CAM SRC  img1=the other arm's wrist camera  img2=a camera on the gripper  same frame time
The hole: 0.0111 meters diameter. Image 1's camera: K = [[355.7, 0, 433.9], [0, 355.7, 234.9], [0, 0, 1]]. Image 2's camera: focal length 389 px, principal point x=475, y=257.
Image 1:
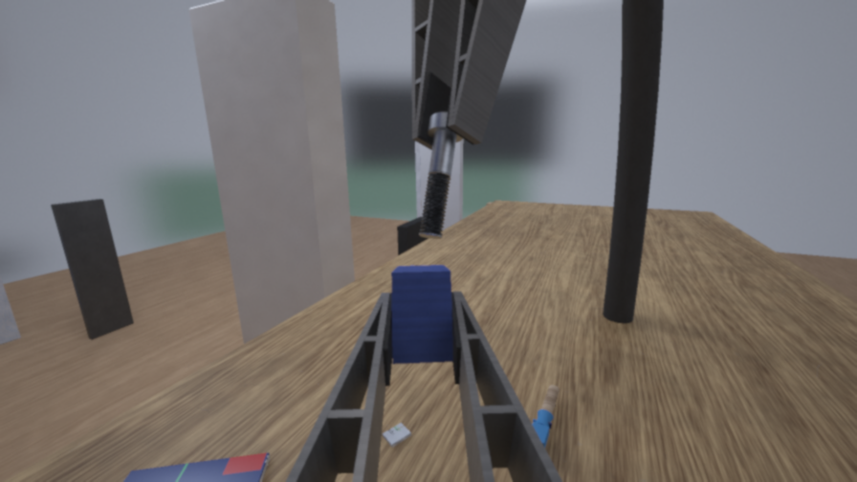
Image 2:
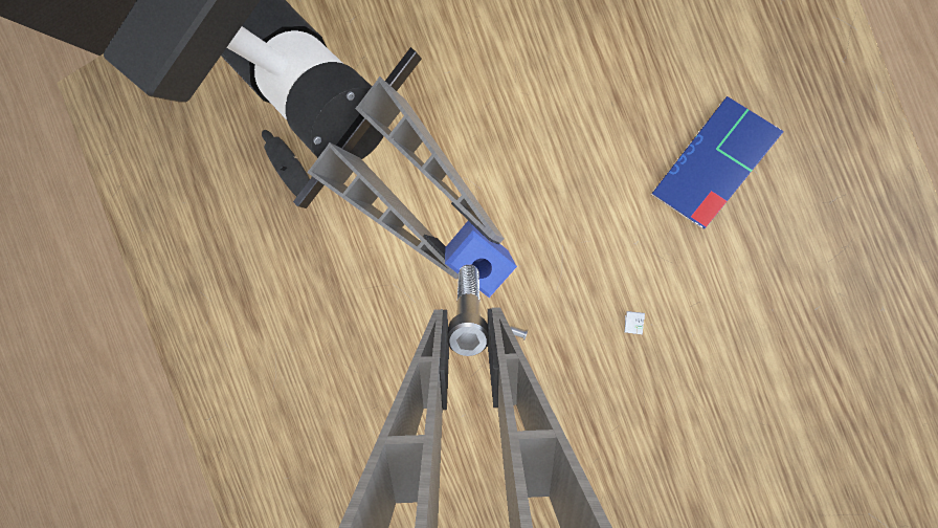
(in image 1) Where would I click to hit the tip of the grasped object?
x=430, y=236
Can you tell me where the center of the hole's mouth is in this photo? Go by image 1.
x=422, y=265
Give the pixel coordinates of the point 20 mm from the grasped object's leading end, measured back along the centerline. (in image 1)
x=437, y=190
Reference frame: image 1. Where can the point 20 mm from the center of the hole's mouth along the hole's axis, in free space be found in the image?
x=421, y=218
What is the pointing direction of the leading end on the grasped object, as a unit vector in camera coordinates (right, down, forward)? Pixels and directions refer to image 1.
[-0.14, 0.98, -0.16]
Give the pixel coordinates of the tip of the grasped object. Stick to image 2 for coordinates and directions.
x=468, y=272
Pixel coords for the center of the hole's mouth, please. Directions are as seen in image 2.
x=481, y=268
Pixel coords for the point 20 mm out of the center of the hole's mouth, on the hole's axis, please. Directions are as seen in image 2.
x=484, y=281
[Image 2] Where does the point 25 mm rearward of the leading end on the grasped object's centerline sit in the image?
x=468, y=300
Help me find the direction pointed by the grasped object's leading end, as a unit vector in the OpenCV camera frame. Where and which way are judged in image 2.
[-0.01, -0.45, 0.89]
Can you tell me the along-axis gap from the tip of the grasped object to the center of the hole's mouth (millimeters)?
11.7
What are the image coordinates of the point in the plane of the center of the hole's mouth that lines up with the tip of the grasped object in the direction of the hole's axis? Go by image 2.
x=467, y=265
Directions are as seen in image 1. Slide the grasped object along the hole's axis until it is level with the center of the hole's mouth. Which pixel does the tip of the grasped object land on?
x=431, y=265
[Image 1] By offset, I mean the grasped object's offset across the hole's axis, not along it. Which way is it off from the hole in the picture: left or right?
Right
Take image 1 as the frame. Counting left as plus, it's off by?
-3.6 mm
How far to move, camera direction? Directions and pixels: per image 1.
6.4 mm away from the camera.
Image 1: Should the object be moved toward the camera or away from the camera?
away from the camera
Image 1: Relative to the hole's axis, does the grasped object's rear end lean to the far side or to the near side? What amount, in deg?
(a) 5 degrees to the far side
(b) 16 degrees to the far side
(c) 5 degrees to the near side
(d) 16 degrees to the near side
a
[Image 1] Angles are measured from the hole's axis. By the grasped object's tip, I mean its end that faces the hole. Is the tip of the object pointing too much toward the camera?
Yes
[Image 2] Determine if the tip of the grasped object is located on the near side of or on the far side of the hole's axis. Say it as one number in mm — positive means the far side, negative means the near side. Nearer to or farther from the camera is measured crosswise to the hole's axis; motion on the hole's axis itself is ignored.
-3.0
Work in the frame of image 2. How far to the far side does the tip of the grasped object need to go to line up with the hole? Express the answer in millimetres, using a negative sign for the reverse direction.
3.0
